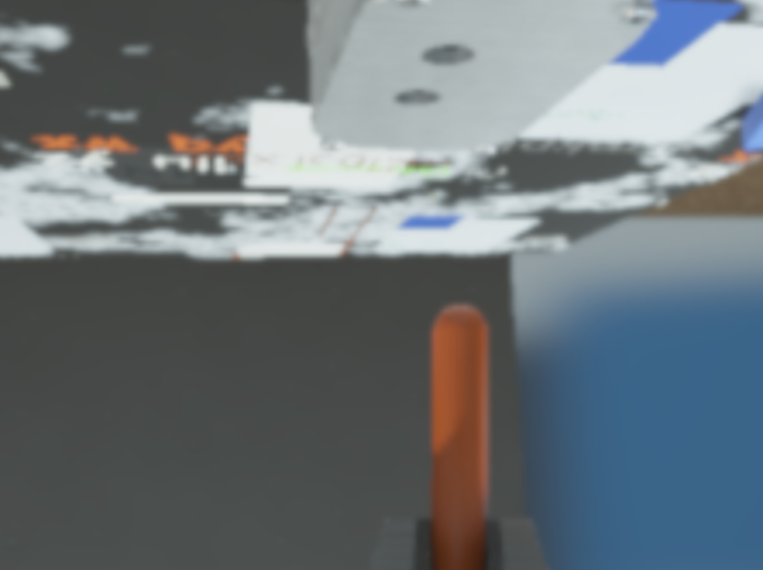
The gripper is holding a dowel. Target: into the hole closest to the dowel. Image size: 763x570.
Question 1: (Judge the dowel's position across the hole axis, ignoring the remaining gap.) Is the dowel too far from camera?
Yes

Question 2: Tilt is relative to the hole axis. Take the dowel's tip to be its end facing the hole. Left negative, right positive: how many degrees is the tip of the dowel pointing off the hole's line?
3.1°

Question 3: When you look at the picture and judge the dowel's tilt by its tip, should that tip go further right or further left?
The tip should go further left.

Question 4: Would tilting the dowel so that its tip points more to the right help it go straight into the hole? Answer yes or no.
no
